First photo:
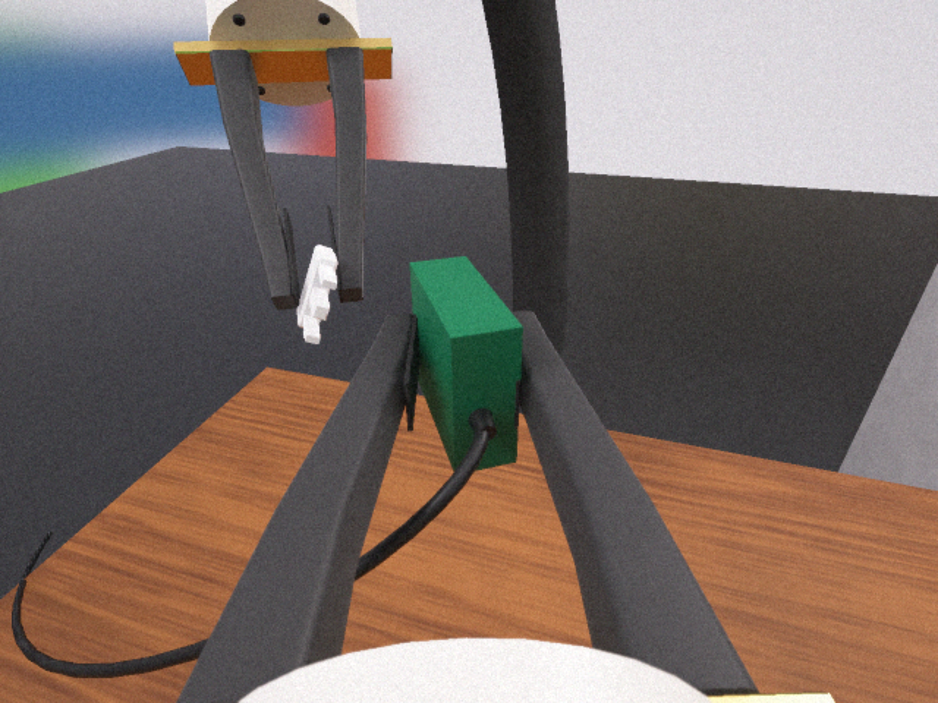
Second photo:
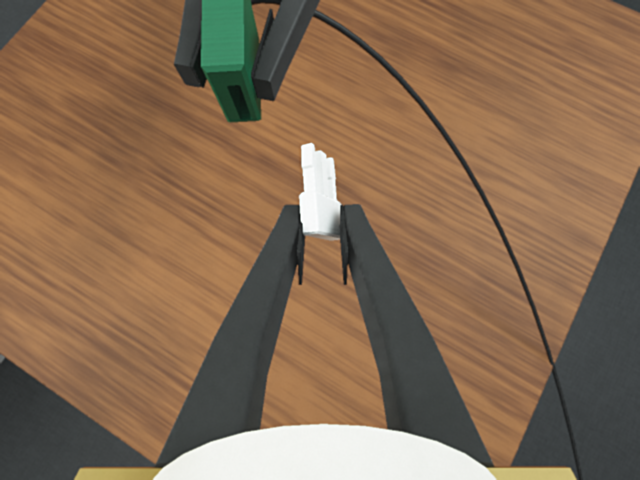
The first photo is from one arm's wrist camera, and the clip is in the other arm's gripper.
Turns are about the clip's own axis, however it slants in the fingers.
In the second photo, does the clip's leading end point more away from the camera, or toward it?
Away
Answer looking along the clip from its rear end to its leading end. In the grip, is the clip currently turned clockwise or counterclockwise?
Counterclockwise
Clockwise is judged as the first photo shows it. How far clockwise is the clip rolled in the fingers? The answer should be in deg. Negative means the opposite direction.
24
